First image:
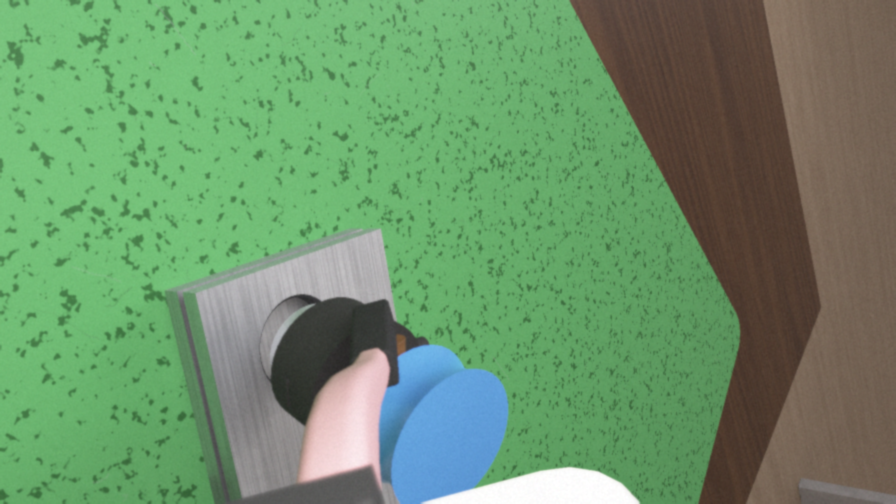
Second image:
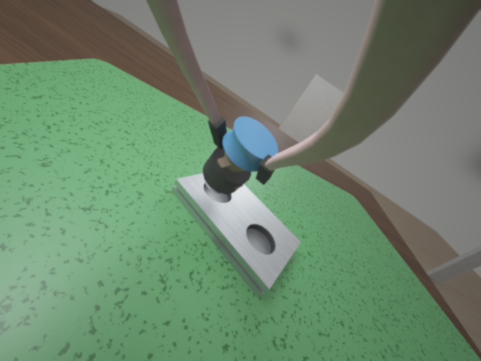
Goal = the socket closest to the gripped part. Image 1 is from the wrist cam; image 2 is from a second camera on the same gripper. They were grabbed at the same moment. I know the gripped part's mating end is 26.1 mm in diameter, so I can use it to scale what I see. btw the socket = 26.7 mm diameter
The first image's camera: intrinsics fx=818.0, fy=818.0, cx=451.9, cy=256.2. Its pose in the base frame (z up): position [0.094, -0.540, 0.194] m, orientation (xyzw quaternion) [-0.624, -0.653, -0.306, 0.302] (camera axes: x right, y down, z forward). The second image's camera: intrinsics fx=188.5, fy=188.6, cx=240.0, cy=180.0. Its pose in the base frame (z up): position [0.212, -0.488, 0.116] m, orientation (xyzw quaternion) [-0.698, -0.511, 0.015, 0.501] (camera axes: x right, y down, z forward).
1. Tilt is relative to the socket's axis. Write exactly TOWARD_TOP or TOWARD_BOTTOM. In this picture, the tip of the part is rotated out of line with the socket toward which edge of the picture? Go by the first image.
TOWARD_TOP
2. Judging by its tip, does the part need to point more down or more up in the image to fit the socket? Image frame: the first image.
down
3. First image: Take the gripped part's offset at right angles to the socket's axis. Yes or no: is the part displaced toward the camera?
Yes
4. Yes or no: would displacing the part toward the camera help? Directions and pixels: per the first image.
No
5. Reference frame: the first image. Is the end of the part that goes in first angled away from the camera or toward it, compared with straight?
away
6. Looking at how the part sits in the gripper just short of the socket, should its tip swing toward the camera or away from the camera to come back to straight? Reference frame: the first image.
Its tip should swing 3° toward the camera.
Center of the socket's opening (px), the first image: (300, 344)
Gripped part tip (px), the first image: (310, 346)
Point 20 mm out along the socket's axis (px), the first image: (349, 350)
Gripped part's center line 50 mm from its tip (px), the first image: (432, 428)
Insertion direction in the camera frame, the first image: [-0.78, -0.02, 0.63]
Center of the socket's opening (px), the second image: (218, 191)
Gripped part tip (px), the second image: (217, 180)
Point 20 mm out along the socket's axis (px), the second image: (228, 175)
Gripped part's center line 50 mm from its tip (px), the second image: (251, 143)
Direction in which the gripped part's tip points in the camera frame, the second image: [-0.53, 0.49, 0.69]
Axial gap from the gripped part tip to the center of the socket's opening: 12.3 mm
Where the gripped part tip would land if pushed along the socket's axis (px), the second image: (211, 190)
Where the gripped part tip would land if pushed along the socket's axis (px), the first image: (281, 342)
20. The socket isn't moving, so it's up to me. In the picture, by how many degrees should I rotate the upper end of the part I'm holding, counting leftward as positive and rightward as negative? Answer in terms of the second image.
8°
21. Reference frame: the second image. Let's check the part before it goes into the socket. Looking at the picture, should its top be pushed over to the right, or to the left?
Left
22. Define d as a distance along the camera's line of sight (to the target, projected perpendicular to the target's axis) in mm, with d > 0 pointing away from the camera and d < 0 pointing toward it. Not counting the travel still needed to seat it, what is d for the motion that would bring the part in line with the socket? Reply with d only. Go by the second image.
4.5
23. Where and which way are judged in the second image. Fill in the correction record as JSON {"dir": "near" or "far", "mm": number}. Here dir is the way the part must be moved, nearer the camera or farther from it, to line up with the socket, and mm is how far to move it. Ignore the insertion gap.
{"dir": "far", "mm": 4.5}
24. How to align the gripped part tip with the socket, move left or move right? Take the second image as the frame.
Right
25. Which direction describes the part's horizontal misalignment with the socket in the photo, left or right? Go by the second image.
Left
